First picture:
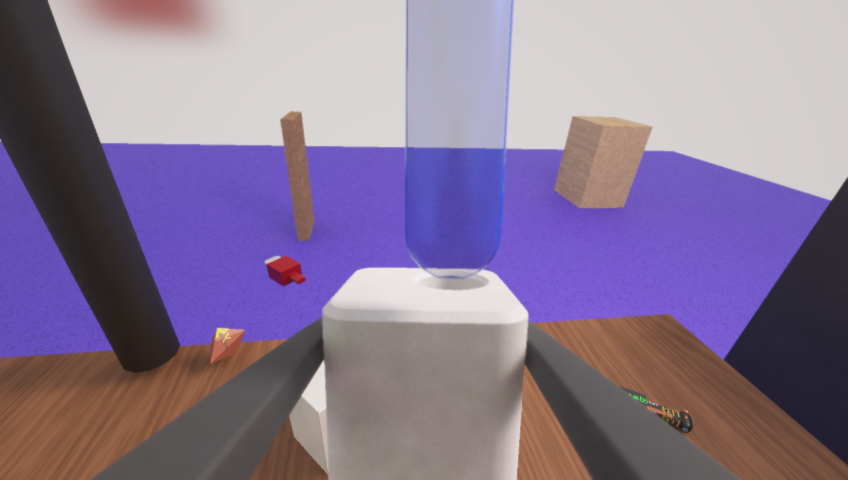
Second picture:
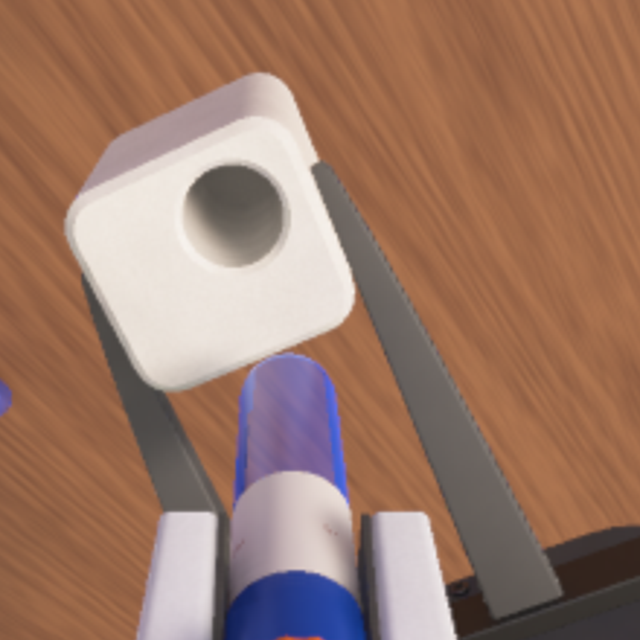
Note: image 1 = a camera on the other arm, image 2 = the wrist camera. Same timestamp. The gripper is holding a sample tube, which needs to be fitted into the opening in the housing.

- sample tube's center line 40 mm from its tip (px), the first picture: (457, 48)
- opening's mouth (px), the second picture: (232, 218)
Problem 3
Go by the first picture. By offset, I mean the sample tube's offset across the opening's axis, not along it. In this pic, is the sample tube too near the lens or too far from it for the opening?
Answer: Too near
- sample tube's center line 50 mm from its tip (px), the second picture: (291, 510)
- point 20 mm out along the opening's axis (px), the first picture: (452, 208)
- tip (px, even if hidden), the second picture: (287, 384)
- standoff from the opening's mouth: 8.4 mm
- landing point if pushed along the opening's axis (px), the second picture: (287, 367)
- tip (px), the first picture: (451, 277)
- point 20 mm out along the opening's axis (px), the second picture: (228, 249)
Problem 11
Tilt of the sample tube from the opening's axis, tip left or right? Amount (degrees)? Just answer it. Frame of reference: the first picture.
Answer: 0°
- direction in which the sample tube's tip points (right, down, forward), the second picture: [0.00, -0.51, 0.86]
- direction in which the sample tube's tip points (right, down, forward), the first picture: [-0.01, 0.98, 0.17]
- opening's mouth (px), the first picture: (450, 279)
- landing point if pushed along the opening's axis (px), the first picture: (449, 319)
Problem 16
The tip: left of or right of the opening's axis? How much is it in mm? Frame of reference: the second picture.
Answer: right, 11.2 mm
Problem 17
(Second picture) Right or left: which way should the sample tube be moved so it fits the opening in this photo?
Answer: left
